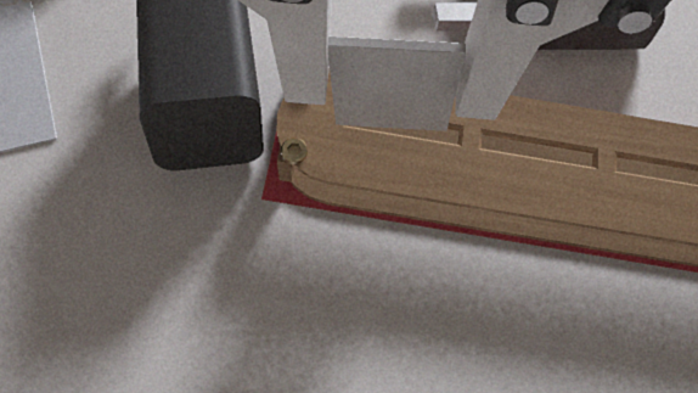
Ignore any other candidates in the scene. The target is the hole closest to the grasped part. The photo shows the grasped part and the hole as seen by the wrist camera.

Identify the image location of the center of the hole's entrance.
[403, 126]
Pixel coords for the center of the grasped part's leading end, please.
[391, 123]
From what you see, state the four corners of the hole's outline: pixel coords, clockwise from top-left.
[348, 108], [460, 127], [459, 143], [345, 124]
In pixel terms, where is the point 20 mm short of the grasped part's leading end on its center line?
[394, 78]
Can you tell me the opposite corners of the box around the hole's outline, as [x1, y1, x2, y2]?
[345, 108, 460, 143]
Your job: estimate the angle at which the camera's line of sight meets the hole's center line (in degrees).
28 degrees
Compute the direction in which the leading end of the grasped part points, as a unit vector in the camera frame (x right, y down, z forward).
[0.01, 0.35, 0.94]
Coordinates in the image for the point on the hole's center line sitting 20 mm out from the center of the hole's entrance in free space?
[415, 80]
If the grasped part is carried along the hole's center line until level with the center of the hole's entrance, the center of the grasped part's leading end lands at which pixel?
[388, 134]
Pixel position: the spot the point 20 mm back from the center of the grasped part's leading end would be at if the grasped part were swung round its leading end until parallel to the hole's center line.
[402, 76]
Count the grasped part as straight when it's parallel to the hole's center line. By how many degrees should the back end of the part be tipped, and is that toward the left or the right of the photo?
4°, toward the right.
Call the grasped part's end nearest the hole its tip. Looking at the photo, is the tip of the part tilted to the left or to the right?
To the right.
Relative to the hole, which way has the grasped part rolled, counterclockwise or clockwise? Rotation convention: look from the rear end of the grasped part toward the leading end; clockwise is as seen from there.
Counterclockwise
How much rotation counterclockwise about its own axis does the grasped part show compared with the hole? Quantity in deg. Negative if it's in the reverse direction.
5
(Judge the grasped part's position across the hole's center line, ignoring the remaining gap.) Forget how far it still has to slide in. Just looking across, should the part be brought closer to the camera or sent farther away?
farther away
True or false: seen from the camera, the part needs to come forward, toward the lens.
False
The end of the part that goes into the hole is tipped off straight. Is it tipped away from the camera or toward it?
away
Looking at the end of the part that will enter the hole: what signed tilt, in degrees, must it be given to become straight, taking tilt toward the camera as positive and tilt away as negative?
3°
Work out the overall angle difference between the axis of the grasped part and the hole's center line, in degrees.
5 degrees
